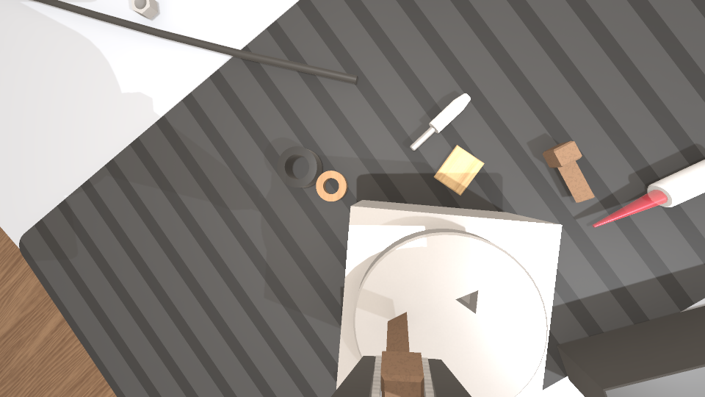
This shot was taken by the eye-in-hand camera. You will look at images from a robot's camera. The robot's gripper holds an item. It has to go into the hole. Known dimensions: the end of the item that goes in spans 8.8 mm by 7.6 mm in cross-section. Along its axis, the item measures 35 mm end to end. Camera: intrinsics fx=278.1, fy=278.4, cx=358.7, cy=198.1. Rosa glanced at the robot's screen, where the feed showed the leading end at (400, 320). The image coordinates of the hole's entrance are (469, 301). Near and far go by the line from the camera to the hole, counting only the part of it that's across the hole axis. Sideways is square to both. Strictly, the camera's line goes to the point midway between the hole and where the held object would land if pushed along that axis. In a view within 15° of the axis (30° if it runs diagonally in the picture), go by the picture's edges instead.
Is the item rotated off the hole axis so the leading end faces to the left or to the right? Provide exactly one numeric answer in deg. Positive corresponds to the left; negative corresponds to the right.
-4
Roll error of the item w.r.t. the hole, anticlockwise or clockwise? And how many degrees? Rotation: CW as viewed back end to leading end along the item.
7° anticlockwise
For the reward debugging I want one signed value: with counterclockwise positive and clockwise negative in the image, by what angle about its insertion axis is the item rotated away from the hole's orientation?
7°
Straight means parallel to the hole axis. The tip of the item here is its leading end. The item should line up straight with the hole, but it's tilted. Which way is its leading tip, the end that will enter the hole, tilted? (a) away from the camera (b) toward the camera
b
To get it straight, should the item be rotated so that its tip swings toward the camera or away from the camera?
Away from the camera
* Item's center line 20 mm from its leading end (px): (401, 357)
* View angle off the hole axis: 26°
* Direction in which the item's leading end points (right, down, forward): [0.13, -0.18, 0.98]
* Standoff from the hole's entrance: 3.9 mm
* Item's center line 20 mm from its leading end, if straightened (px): (402, 350)
